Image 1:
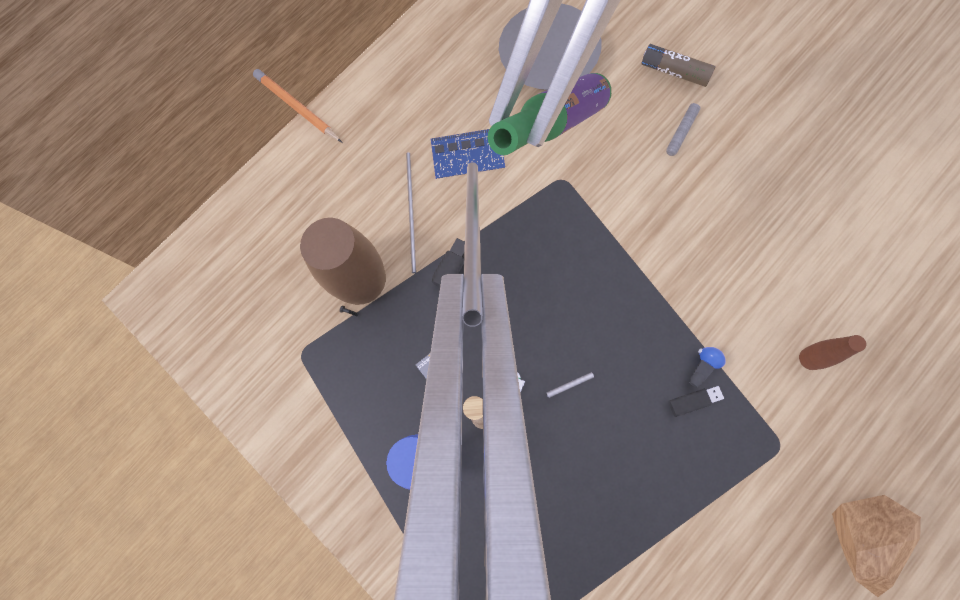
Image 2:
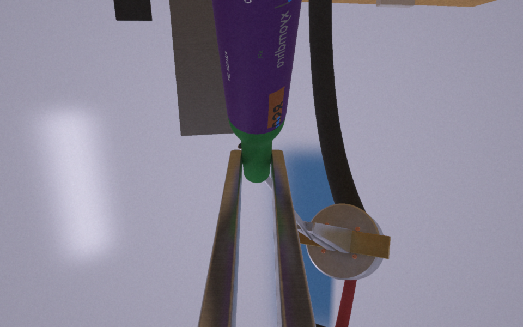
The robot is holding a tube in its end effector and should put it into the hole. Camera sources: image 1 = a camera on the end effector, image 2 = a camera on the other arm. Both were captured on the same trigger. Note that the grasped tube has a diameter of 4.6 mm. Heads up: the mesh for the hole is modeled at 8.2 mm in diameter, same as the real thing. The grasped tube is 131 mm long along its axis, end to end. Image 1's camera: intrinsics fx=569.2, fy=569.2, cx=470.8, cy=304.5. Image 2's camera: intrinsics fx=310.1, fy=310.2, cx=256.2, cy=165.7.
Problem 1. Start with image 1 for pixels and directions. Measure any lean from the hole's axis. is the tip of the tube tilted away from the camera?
yes
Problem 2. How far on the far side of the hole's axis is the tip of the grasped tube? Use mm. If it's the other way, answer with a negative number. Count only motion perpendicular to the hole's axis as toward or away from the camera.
18.0
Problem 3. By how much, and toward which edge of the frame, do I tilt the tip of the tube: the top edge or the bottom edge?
13° toward the bottom edge
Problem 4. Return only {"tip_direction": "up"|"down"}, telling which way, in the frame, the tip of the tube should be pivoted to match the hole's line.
{"tip_direction": "down"}
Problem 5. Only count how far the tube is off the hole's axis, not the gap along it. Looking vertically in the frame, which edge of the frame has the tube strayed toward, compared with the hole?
The bottom edge
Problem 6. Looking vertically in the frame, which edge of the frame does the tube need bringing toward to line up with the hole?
The top edge
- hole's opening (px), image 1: (502, 138)
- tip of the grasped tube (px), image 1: (472, 167)
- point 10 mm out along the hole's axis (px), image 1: (492, 143)
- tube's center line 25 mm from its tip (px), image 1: (472, 184)
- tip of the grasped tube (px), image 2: (241, 145)
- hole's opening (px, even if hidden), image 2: (256, 171)
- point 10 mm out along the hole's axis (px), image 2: (256, 179)
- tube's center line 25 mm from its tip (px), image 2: (260, 170)
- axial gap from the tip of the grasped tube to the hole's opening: 1.7 mm
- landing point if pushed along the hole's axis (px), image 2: (241, 143)
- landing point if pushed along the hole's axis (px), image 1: (474, 166)
